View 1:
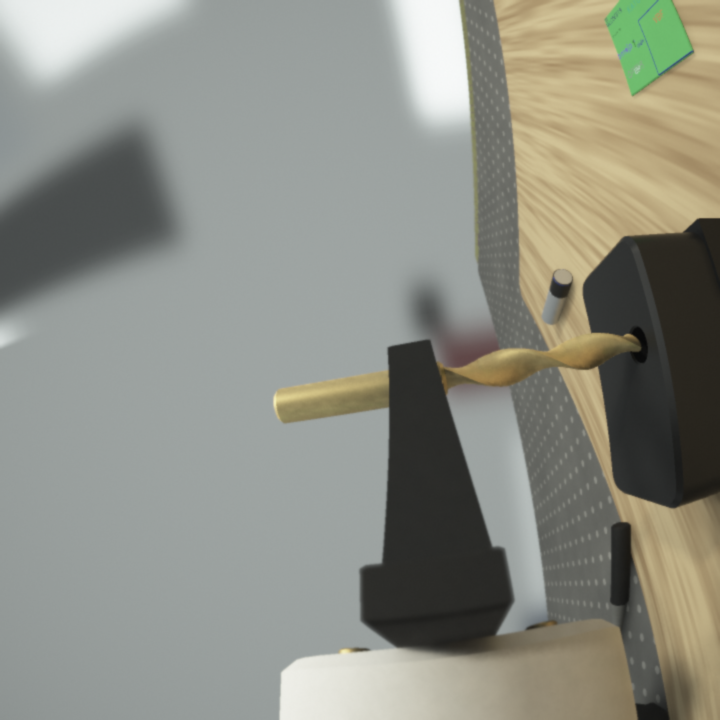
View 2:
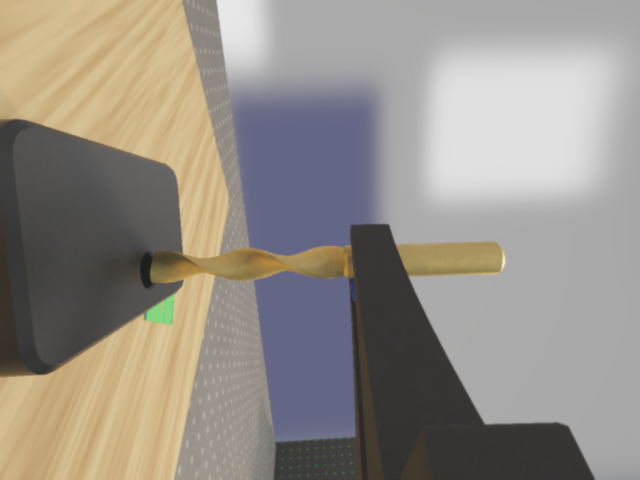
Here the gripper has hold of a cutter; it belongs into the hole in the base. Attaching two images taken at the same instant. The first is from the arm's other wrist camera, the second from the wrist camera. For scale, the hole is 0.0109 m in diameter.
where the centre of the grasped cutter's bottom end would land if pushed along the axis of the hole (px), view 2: (150,266)
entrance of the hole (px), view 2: (149,270)
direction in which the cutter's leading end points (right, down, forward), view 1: [0.97, -0.18, -0.14]
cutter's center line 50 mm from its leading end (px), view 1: (478,372)
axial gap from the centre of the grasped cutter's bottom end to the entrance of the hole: 1 mm

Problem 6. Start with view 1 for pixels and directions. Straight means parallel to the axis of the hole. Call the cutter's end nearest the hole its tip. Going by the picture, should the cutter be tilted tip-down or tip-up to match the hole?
tip-down

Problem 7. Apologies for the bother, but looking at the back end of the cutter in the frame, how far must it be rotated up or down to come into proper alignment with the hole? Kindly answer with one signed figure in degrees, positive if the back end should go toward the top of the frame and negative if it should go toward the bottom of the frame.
+1.9°
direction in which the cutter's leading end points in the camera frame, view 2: [-1.00, 0.03, 0.00]
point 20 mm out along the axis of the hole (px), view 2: (214,267)
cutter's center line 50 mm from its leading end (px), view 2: (313,262)

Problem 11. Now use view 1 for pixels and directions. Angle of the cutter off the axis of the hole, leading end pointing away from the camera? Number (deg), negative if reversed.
1.2

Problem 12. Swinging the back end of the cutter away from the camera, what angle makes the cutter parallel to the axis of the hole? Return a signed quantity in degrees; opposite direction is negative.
1.2
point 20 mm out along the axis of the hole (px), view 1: (580,354)
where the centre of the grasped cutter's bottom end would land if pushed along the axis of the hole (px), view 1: (635,342)
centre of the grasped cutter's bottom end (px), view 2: (154,266)

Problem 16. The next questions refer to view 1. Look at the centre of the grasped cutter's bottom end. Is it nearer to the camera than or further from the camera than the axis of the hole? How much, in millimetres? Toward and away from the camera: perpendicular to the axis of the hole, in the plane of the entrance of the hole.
further, 1 mm
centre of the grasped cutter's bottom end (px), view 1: (632,342)
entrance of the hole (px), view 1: (637,345)

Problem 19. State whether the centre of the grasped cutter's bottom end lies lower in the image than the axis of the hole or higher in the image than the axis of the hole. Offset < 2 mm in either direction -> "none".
none
